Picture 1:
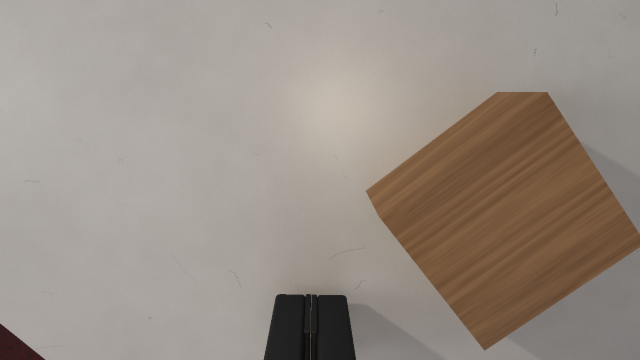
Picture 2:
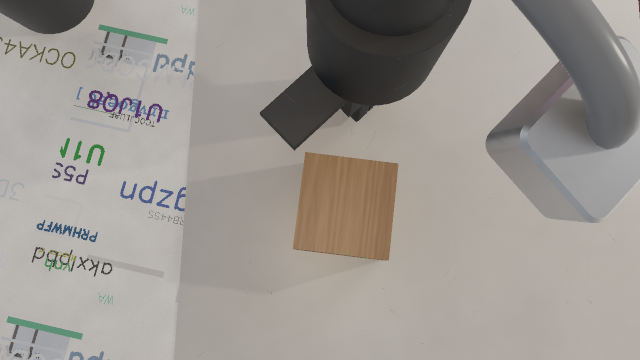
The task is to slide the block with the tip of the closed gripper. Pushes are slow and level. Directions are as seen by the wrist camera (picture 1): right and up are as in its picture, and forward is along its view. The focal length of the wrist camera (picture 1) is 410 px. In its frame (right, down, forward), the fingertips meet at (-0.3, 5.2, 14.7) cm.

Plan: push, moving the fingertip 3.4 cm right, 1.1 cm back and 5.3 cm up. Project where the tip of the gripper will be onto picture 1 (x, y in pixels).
(413, 177)

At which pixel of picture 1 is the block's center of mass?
(490, 214)

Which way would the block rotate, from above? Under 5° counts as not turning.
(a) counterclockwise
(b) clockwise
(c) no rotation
b

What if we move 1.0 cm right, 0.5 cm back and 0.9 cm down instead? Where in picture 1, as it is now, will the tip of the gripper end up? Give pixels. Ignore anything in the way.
(338, 355)

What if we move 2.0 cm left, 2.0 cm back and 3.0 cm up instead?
(244, 249)
